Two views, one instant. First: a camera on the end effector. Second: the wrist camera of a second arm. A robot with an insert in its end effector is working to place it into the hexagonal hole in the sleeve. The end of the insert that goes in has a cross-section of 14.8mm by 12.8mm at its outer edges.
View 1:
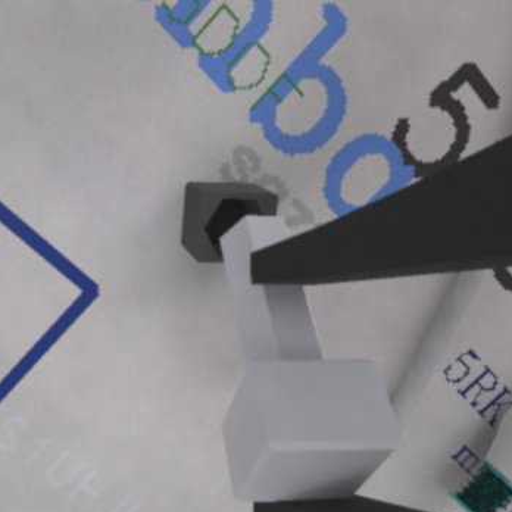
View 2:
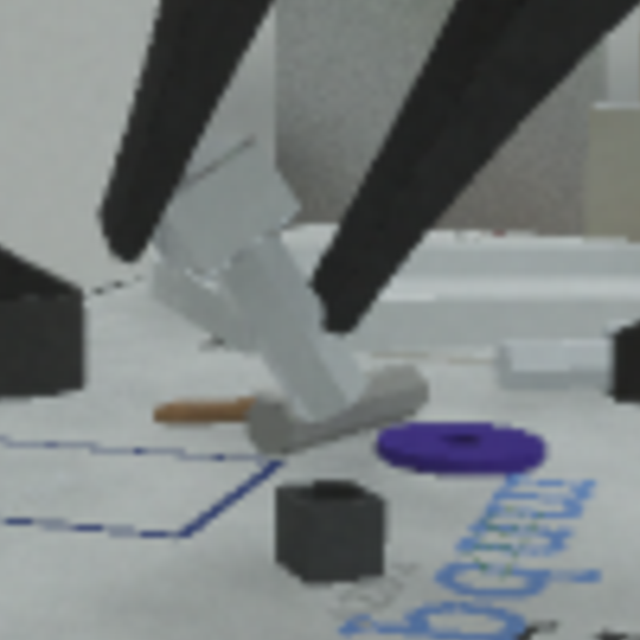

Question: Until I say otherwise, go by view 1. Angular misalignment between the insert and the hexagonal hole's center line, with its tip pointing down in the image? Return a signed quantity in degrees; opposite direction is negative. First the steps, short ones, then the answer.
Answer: Tip at (255, 239)
50 mm back along its center line: (312, 468)
If it were straight, that would be at (377, 325)
The difference has a component of 166.8 px down in the image
At about 6.18 px/mm, that's 166.8 / 6.18 = 27.0 mm
Its rear end leans asin(27.0 / 50) = 33° that way, so its tip points up in the image
Answer: -33
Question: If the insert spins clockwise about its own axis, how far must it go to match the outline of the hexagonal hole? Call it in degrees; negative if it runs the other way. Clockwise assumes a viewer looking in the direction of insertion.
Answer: 0
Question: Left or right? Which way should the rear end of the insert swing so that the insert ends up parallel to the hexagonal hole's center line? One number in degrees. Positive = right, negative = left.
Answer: 3
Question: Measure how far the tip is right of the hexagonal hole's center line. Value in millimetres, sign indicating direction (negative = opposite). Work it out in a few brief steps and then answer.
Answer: Tip at (255, 239), hexagonal hole at (236, 228)
Gap along the axis ≈ 17.2 mm
Pushed straight in, it lands at (230, 221)
Its miss has a component of 6.6 px left
Scale that way ≈ 4.35 px/mm
Offset = 6.6 / 4.35 = 1.5 mm
Answer: -1.5
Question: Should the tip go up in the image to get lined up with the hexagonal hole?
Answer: No
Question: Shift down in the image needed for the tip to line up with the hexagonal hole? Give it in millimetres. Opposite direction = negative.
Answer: 1.6
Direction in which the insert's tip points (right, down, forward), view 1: [-0.07, -0.82, 0.57]
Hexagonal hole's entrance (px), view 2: (329, 493)
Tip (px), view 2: (334, 400)
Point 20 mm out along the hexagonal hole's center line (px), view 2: (331, 387)
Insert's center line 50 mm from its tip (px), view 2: (191, 174)
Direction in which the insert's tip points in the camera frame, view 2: [0.50, 0.73, 0.48]
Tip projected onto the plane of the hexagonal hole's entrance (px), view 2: (333, 490)
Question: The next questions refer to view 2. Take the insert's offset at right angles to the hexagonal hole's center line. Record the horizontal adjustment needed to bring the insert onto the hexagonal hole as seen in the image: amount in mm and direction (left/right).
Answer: 0.7 mm left
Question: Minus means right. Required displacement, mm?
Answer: 0.7 mm
